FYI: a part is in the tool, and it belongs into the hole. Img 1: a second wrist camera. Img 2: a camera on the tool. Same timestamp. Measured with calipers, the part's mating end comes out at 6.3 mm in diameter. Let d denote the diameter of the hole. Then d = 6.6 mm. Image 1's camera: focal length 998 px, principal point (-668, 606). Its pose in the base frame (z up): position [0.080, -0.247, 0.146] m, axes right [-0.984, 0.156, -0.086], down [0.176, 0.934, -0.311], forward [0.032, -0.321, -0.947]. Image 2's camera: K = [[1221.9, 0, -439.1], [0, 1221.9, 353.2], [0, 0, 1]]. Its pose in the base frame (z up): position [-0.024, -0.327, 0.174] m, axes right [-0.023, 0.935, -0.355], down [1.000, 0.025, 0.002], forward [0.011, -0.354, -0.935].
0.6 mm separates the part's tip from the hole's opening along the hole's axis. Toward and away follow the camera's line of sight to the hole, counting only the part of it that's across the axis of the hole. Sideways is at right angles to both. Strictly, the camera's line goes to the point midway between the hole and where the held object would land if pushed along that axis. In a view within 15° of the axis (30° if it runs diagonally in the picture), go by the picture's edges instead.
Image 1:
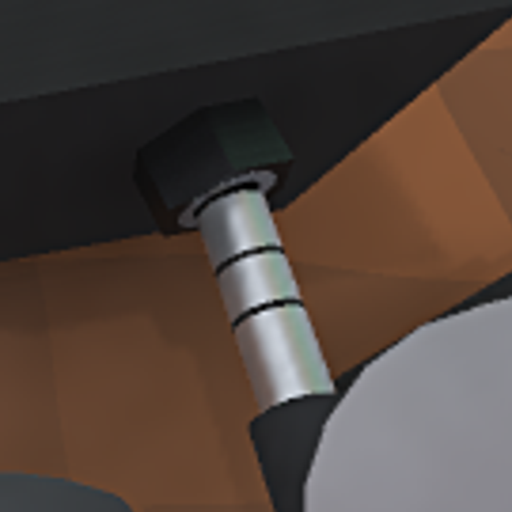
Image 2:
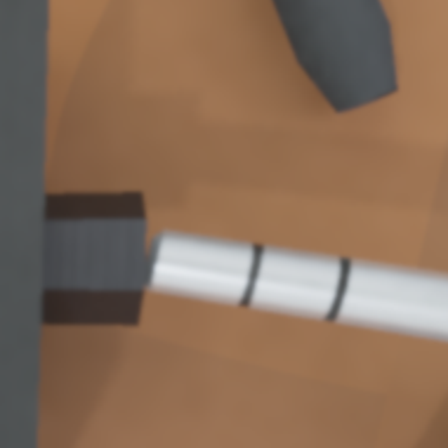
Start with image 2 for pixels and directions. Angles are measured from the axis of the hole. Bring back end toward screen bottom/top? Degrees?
Toward screen top, 10°
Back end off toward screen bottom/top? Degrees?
Toward screen bottom, 10°
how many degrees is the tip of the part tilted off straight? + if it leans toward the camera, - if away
-3°
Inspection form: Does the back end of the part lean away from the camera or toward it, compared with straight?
The back end leans 3° toward the camera.
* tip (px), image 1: (227, 203)
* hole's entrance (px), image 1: (225, 200)
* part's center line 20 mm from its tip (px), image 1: (275, 340)
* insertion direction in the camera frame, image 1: [-0.16, -0.93, 0.32]
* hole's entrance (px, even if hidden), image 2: (140, 258)
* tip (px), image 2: (146, 258)
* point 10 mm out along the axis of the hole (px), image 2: (250, 258)
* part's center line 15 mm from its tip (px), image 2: (312, 285)
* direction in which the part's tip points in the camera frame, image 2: [-0.90, -0.20, 0.38]
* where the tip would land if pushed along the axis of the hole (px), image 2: (140, 258)
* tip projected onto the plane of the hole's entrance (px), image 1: (225, 199)
